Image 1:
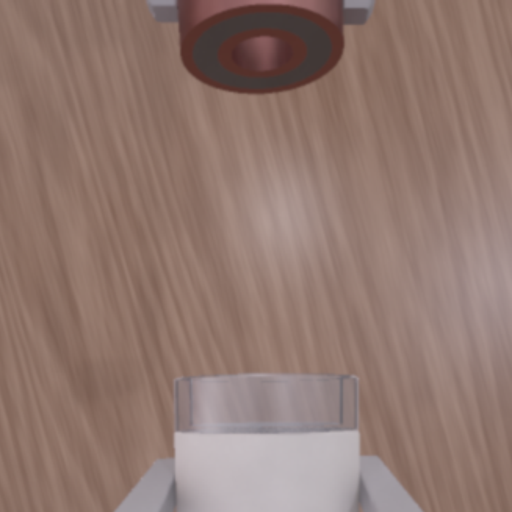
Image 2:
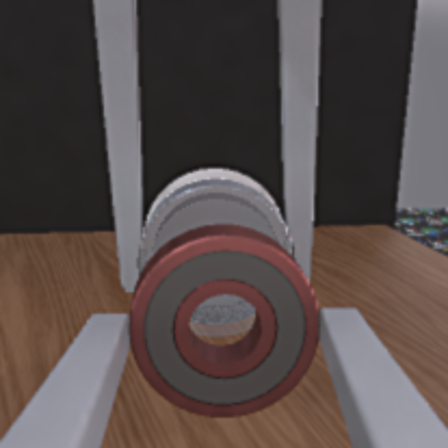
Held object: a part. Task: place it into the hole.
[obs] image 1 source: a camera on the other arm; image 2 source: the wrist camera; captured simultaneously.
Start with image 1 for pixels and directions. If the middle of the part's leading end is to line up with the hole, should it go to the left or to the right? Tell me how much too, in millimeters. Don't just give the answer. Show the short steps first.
Leading end at (262, 54), hole at (266, 378)
Gap along the axis ≈ 50.9 mm
Pushed straight in, it lands at (266, 376)
Its miss has a component of 0.5 px to the right
Scale that way ≈ 5.96 px/mm
Offset = 0.5 / 5.96 = 0.1 mm
Answer: 0.1 mm left
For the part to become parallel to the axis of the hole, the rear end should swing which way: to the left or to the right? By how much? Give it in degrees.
2 degrees right
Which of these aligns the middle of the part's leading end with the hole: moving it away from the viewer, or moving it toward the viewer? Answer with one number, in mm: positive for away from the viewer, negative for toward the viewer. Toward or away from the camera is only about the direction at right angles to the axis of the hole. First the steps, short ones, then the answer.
Image 1: leading end at (262, 54), hole at (266, 378)
Image 2: leading end at (221, 312), hole at (216, 263)
Let g be the gap along the axis, d the offset away from image 1's camera, and s the offset to the right in image 1
s ≈ 0.1 mm
In image 1 it looks 51.1 mm out along the axis: 1.0 g - 0.04 d = 51.1
In image 2 it looks 7.0 mm out along the axis: 0.24 g + 0.97 d - 0.04 s = 7.0
Solving: g = 50.9 mm, d = -5.4 mm
Answer: 5.4
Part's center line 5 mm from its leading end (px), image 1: (260, 21)
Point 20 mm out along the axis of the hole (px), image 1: (264, 260)
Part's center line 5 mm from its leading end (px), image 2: (223, 323)
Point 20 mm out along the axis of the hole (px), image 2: (218, 290)
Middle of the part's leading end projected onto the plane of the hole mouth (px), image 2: (215, 237)
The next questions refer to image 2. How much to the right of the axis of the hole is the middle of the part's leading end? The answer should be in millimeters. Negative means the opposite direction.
-0.3
